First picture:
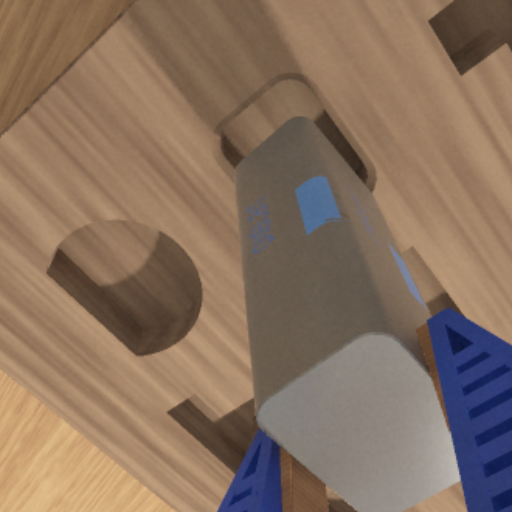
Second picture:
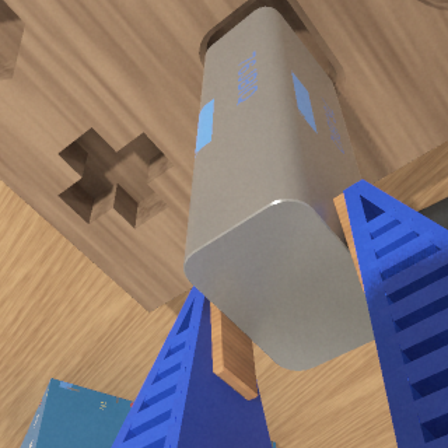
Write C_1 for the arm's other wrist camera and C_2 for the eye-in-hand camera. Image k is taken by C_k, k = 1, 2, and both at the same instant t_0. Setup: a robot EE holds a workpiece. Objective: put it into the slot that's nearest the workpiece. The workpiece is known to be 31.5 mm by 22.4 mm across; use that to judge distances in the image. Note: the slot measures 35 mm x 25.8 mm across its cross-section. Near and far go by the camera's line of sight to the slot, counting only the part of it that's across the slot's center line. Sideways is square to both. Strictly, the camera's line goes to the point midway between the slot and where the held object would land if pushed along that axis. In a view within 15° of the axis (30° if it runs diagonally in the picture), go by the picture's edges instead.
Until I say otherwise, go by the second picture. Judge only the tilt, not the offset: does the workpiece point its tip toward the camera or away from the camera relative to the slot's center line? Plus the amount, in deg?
Away, 1.2°
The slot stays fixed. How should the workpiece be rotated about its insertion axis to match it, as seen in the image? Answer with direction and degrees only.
clockwise 2.3 degrees
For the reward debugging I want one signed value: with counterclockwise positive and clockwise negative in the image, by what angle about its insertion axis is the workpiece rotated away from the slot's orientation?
2.3°
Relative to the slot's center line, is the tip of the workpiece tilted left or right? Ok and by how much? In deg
Right, 3.2°
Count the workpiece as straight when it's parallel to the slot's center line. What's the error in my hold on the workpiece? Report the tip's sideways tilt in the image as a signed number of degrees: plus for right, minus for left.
3.2°
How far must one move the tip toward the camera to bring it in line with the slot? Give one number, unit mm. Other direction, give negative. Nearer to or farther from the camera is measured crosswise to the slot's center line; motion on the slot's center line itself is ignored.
-3.2
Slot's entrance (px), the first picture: [294, 163]
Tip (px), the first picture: [305, 190]
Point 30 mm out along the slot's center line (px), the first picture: [300, 214]
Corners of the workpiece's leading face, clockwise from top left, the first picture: [225, 174], [301, 107], [382, 206], [308, 262]
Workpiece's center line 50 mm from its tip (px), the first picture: [337, 301]
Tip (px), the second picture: [269, 74]
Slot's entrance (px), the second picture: [272, 67]
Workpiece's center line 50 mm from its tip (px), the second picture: [280, 173]
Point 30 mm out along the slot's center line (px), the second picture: [286, 116]
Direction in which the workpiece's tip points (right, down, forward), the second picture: [0.11, -0.60, 0.79]
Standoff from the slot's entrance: 10.7 mm
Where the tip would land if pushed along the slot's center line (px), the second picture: [265, 58]
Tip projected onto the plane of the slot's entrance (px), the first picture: [302, 173]
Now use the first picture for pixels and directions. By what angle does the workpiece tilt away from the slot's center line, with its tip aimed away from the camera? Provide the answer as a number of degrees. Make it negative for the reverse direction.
-0.7
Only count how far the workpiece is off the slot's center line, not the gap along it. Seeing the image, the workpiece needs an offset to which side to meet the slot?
The left
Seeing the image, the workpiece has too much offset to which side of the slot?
The right
